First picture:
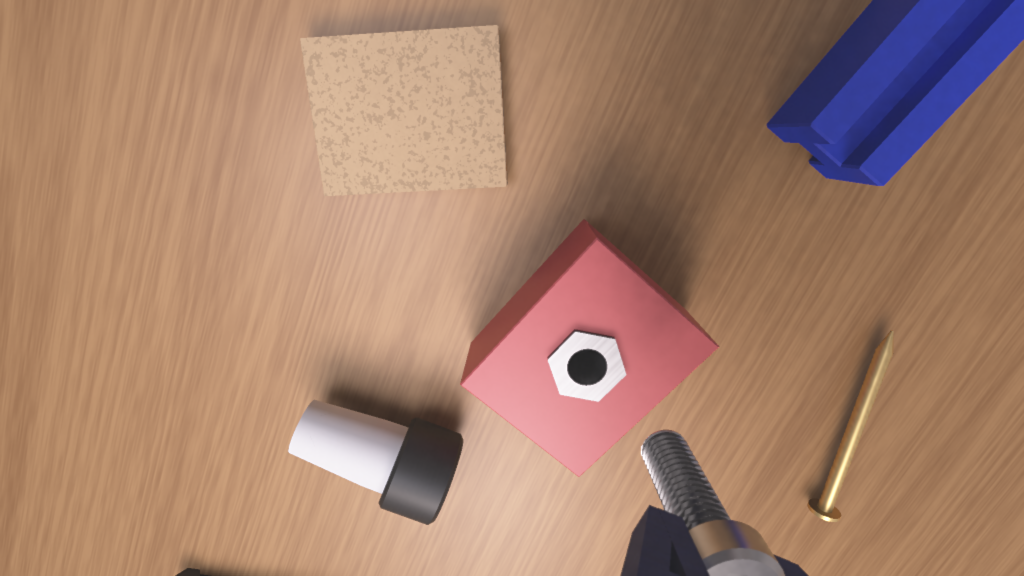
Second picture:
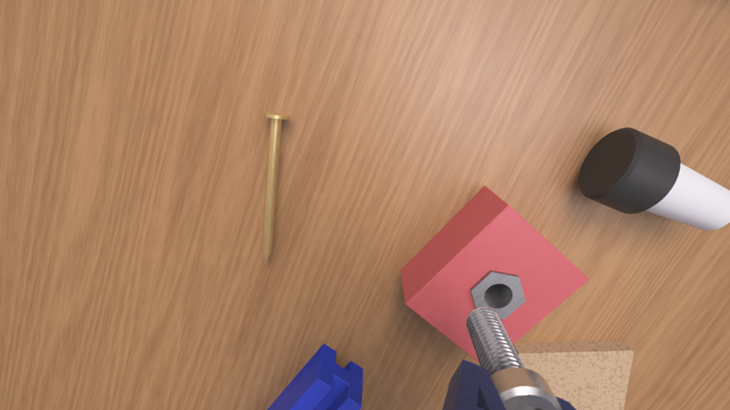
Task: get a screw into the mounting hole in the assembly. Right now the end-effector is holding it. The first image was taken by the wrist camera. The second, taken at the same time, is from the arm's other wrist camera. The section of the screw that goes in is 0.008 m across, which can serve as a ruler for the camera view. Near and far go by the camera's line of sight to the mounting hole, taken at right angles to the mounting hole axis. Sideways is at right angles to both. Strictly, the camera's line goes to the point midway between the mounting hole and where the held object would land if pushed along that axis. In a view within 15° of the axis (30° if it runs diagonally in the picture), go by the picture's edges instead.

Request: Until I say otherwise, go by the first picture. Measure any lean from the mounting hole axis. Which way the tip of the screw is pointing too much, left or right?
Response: It points too much to the left.
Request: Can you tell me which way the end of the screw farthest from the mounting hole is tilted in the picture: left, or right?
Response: Right
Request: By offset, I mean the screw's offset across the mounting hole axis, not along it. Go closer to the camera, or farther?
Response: Closer.
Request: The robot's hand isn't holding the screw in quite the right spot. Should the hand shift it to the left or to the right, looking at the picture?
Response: It should shift it to the left.
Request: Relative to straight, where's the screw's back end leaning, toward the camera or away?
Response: It's leaning away from the camera.
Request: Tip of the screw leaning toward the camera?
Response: Yes
